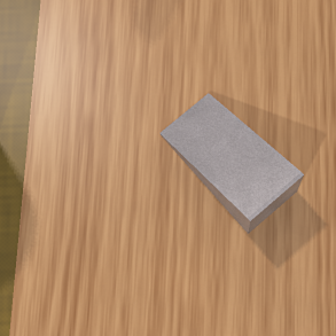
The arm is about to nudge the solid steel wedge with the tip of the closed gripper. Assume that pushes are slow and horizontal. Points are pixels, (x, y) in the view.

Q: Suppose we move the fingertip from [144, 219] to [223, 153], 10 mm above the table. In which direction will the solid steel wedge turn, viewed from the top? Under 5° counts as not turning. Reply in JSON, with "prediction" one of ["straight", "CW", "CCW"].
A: {"prediction": "CW"}
